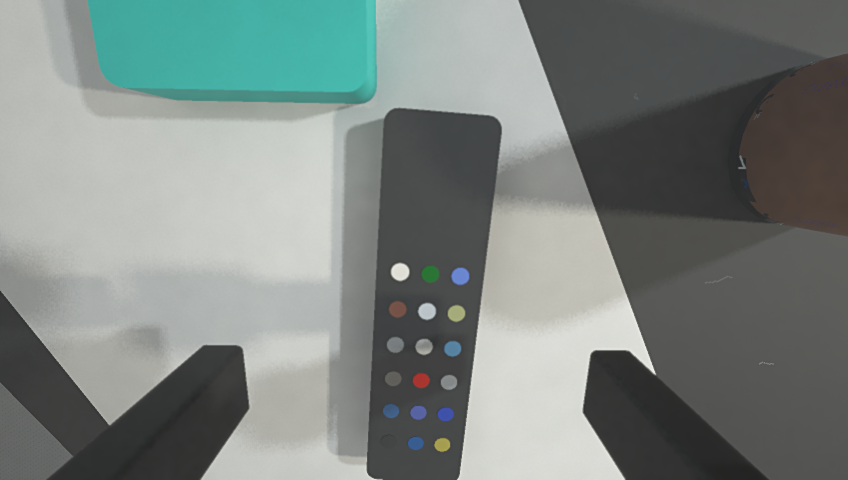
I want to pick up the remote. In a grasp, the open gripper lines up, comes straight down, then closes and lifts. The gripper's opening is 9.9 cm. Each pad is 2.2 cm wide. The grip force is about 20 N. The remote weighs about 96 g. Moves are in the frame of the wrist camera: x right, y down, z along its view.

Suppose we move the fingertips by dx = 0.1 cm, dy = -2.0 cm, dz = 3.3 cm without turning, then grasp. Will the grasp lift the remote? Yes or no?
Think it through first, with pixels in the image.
Open fingertips: [294, 290] and [547, 294]
Their height above the table: 2.1 cm
Way in: clear.
Between the pads: nothing. They close 0.3 cm short of it.
Answer: No

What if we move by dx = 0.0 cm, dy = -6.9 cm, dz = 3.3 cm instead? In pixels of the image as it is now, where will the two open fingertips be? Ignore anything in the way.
[292, 165] and [544, 170]

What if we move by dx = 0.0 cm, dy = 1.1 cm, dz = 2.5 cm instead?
[283, 379] and [552, 382]
